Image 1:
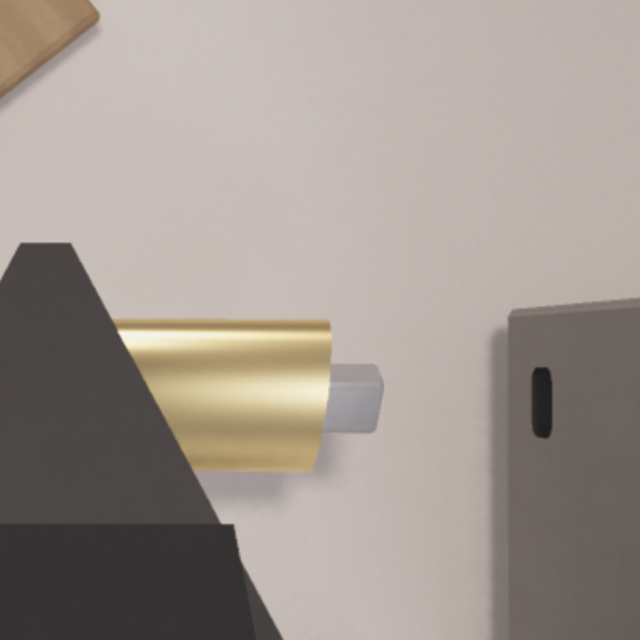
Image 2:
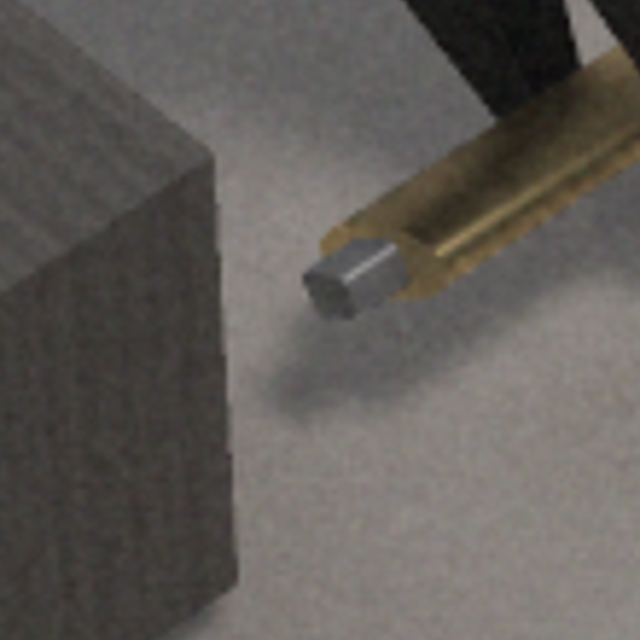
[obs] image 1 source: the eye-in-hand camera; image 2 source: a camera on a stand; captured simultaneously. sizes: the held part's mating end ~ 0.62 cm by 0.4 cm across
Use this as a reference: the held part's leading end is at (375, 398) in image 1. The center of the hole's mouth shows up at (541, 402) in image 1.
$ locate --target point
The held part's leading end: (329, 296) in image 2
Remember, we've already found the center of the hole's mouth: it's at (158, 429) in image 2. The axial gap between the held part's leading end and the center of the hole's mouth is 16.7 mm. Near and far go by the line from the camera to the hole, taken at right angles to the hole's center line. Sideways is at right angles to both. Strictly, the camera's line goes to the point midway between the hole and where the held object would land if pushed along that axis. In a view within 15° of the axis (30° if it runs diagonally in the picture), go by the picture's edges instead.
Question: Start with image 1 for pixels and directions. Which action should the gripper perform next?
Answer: Twist the held part 33.8 degrees counterclockwise, as seen from its rear end. Shift the held part 2.7 mm farther from the camera. Then push it straight in.

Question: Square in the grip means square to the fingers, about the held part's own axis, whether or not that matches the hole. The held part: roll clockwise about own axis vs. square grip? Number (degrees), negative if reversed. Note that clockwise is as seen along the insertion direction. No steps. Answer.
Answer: -1.4
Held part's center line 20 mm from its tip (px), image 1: (161, 397)
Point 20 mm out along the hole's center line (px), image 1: (333, 402)
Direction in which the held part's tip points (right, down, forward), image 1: [1.00, 0.01, -0.01]
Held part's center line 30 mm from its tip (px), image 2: (620, 107)
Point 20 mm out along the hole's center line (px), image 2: (358, 295)
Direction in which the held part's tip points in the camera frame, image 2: [-0.74, 0.45, -0.50]
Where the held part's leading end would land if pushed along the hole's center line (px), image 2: (161, 409)
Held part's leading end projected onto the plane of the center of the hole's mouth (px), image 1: (553, 398)
